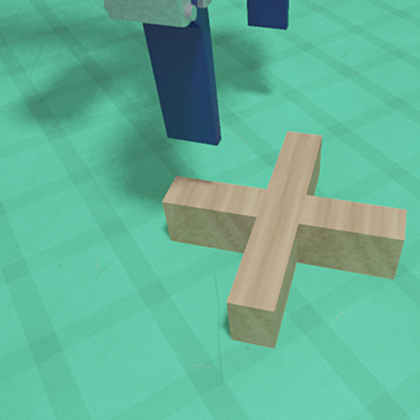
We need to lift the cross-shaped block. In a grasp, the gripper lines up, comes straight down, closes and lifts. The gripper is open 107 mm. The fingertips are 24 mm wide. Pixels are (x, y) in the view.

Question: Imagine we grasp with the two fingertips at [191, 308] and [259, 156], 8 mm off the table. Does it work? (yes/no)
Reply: yes
